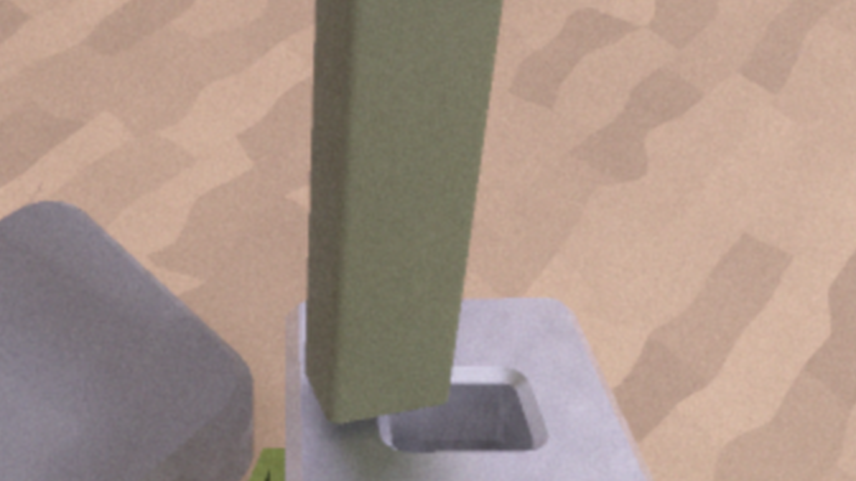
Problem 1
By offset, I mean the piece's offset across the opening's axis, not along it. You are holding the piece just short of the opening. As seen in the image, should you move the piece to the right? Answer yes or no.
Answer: Yes
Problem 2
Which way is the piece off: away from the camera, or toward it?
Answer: away
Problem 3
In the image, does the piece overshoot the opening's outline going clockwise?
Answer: No.
